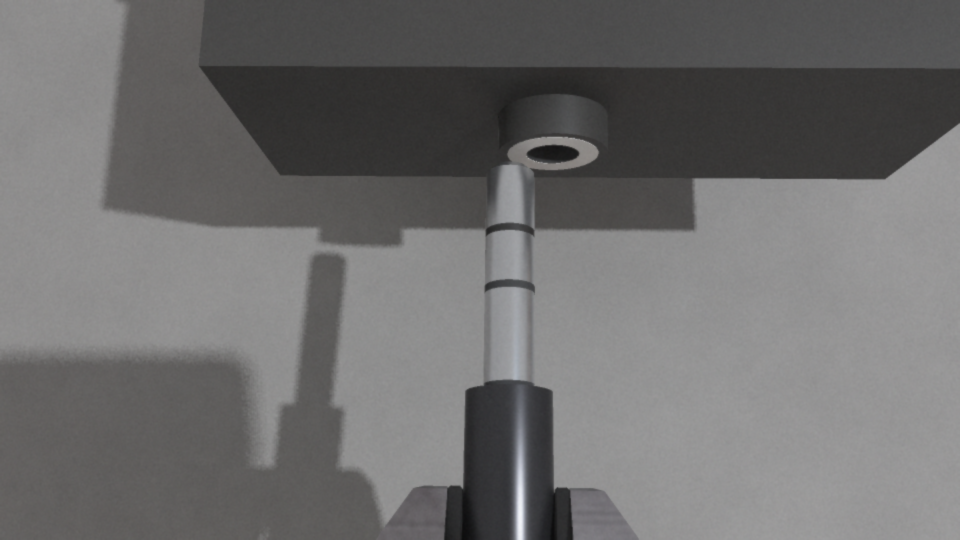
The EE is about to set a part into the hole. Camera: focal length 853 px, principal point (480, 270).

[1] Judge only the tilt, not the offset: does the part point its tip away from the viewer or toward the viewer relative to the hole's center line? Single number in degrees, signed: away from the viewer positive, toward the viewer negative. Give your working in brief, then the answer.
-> If it were straight, the part would be seen about 70° from end-on
It's seen about 65° from end-on
Its tail end leans 70 - 65 = 5° toward the viewer, so its tip points away from the viewer
Final answer: 5
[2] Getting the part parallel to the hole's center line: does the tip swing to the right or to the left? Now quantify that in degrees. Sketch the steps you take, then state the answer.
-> Tip at (510, 168)
30 mm back along its center line: (509, 392)
If it were straight, that would be at (508, 395)
The difference has a component of 0.8 px to the right
At about 8.09 px/mm, that's 0.8 / 8.09 = 0.1 mm
Its tail end leans asin(0.1 / 30) = 0° that way
Final answer: 0 degrees
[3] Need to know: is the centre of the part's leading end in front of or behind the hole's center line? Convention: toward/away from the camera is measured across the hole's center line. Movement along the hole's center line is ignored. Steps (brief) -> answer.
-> Tip at (510, 168), hole at (552, 154)
Gap along the axis ≈ 2.3 mm
Pushed straight in, it lands at (510, 152)
Its miss has a component of 2.3 px toward the viewer
Scale that way ≈ 2.69 px/mm
Offset = 2.3 / 2.69 = 0.9 mm
Final answer: In front
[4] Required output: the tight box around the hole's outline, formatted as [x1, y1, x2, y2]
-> [526, 144, 579, 163]
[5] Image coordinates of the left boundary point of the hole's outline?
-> (526, 154)
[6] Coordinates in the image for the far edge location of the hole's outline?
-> (552, 163)
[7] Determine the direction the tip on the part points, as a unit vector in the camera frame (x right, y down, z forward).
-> [0.02, -0.95, 0.32]
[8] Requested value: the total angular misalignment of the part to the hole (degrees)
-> 5 degrees
